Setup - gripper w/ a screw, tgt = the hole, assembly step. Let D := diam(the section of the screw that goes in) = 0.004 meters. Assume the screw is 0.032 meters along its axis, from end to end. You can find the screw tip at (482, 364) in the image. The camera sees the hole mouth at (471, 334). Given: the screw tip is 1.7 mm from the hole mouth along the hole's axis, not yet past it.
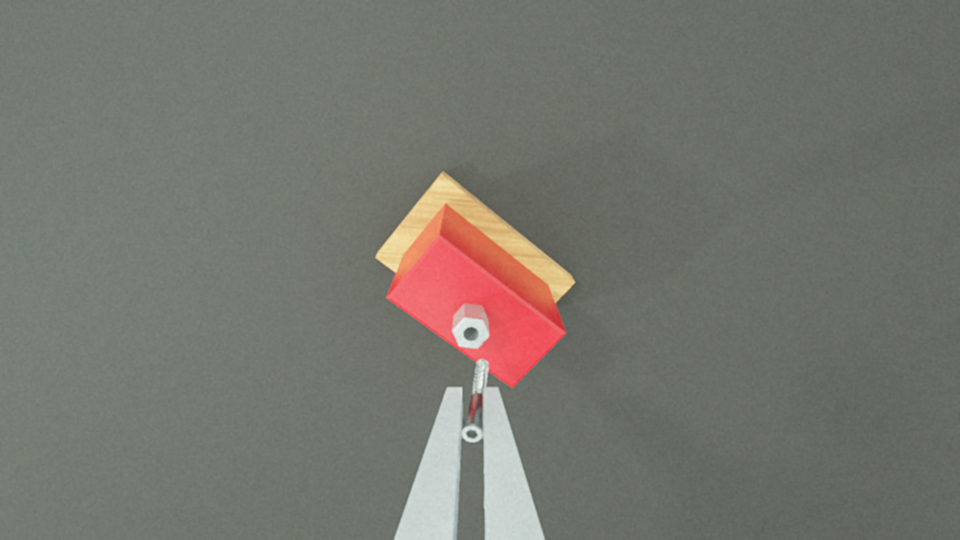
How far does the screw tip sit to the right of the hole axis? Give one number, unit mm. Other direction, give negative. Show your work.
Tip at (482, 364), hole at (471, 334)
Gap along the axis ≈ 1.7 mm
Pushed straight in, it lands at (482, 361)
Its miss has a component of 11.0 px to the right
Scale that way ≈ 3.11 px/mm
Offset = 11.0 / 3.11 = 3.5 mm
Final answer: 3.5

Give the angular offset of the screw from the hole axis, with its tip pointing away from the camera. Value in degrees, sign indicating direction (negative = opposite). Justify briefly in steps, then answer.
If it were straight, the screw would be seen about 31° from end-on
It's seen about 35° from end-on
Its back end leans 35 - 31 = 4° further from the camera, so its tip points nearer to the camera
Final answer: -4

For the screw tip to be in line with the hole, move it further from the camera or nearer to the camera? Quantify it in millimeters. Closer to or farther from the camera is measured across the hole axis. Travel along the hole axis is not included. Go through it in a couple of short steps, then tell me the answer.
Tip at (482, 364), hole at (471, 334)
Gap along the axis ≈ 1.7 mm
Pushed straight in, it lands at (482, 361)
Its miss has a component of 27.8 px further from the camera
Scale that way ≈ 2.75 px/mm
Offset = 27.8 / 2.75 = 10.1 mm
Final answer: 10.1 mm nearer

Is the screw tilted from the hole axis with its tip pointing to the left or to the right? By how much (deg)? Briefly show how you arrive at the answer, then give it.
Tip at (482, 364)
30 mm back along its center line: (472, 428)
If it were straight, that would be at (485, 422)
The difference has a component of 12.7 px to the left
At about 3.71 px/mm, that's 12.7 / 3.71 = 3.4 mm
Its back end leans asin(3.4 / 30) = 7° that way, so its tip points to the right
Final answer: 7° right
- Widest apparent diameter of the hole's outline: 16 px
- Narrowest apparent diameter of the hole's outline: 15 px
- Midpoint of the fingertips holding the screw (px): (472, 399)
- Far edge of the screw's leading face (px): (482, 369)
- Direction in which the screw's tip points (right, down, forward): [0.10, -0.42, 0.90]
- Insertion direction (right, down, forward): [-0.02, -0.35, 0.94]
